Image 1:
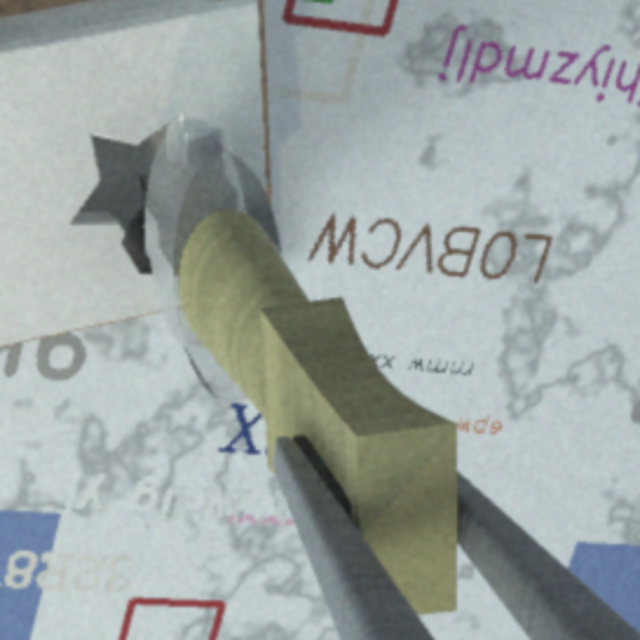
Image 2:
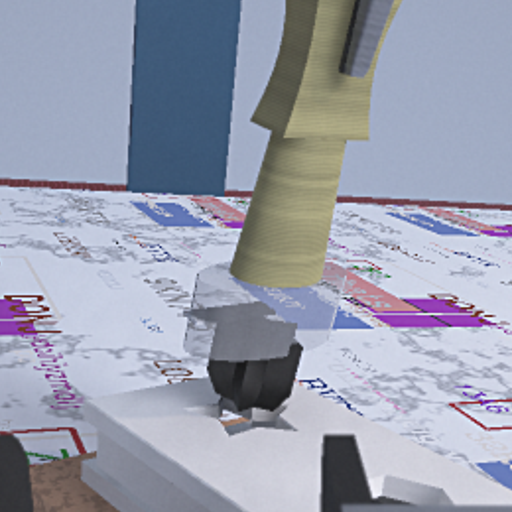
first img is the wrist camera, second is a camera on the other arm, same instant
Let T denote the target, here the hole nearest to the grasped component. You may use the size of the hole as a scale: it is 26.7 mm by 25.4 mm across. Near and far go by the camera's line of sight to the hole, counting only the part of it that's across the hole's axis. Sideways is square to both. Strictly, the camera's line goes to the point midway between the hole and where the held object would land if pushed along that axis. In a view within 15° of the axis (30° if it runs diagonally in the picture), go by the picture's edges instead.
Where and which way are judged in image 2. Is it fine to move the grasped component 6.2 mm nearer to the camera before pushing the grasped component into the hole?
No. Swing the grasped component's rear end 6.5° to the left and 7.1° further from the camera, pivoting on its leading end. Then make that move, and push it straight in.
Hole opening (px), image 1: (141, 185)
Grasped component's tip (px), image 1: (170, 203)
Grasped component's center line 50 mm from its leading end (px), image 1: (263, 330)
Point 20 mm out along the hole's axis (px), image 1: (191, 224)
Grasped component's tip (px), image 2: (246, 398)
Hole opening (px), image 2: (245, 413)
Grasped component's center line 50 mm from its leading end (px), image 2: (293, 204)
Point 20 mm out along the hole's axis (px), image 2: (253, 334)
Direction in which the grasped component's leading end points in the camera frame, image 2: [-0.22, 0.87, 0.45]
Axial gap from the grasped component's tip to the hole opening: 1.4 mm
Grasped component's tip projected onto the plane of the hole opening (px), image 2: (246, 403)
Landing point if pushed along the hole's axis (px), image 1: (166, 201)
